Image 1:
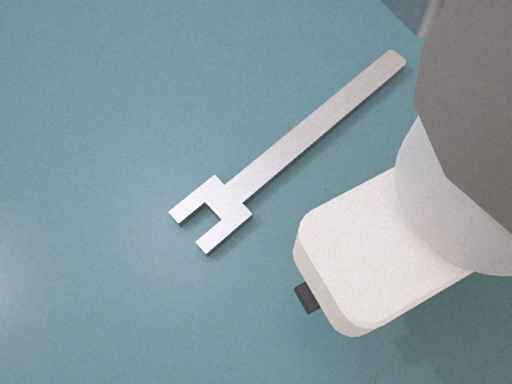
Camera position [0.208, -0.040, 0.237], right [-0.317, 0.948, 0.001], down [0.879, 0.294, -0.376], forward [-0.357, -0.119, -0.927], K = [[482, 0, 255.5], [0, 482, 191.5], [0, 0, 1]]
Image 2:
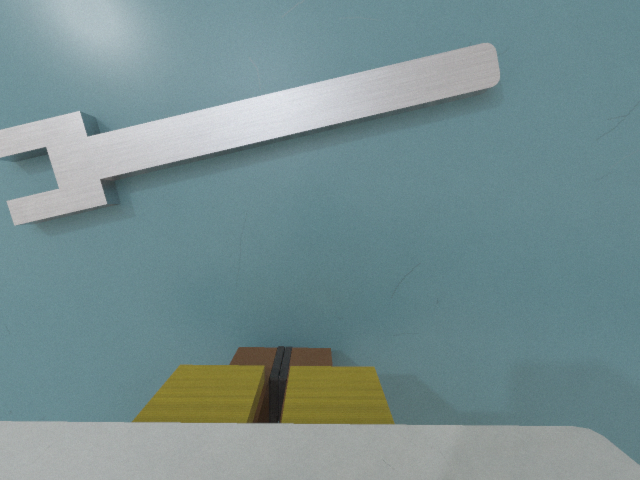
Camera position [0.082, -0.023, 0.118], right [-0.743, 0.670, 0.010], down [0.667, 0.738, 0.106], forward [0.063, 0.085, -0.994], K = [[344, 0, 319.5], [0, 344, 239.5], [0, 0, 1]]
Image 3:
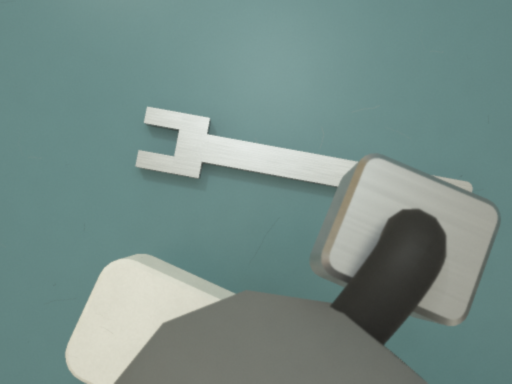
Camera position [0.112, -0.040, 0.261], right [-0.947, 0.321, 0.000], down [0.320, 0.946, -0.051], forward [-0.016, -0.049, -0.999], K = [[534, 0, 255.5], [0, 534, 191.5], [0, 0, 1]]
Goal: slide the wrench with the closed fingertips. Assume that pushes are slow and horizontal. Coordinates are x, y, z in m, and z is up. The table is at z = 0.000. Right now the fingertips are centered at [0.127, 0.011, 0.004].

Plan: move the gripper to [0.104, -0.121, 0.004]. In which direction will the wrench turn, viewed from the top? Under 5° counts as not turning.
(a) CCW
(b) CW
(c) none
b
